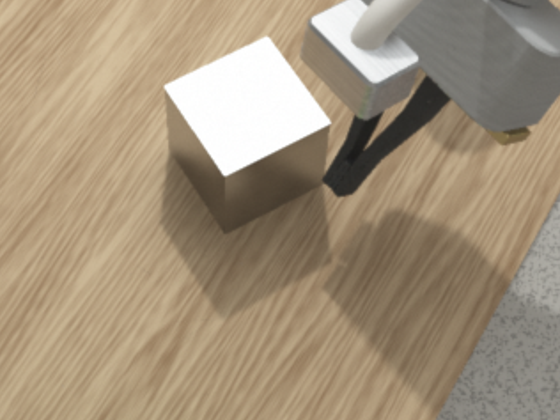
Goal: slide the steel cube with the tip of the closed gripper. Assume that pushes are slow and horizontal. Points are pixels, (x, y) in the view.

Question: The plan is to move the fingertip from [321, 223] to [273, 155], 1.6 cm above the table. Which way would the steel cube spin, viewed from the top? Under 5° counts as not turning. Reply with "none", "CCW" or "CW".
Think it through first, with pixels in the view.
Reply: In the view, it goes mostly up.
The center of mass is at [246, 136]. Projected to the push's height, it's at [245, 151].
The push's line passes right of the center of mass.
Pushing up, right of the center of mass, turns it counterclockwise.
Answer: CCW
